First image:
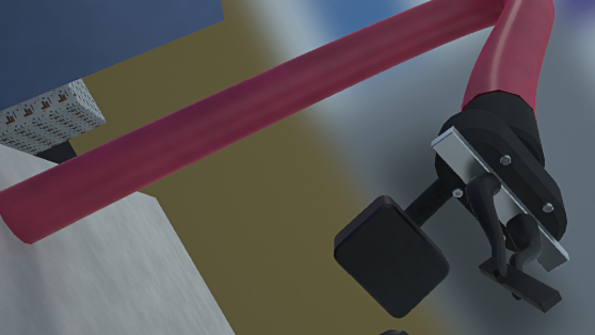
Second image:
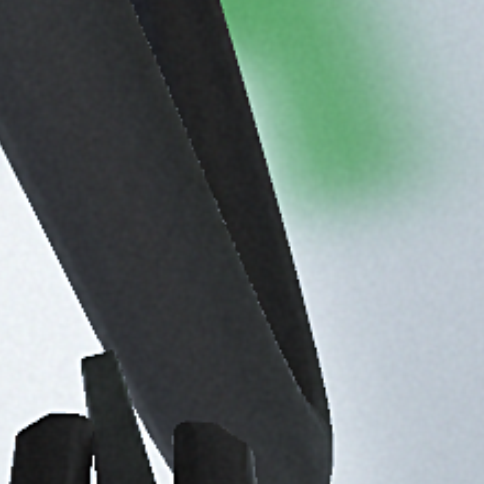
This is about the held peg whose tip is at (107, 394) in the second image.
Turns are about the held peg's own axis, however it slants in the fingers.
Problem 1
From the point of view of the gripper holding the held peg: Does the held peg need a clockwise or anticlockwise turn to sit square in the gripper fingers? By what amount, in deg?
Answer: clockwise, 17 degrees
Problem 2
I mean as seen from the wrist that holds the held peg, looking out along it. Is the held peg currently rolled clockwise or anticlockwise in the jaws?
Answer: anticlockwise
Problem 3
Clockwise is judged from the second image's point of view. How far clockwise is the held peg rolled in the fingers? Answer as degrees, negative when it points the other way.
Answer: -17
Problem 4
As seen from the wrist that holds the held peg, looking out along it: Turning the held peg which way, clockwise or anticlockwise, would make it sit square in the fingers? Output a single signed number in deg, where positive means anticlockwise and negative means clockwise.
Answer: -17
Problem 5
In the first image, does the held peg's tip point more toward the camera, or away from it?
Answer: toward
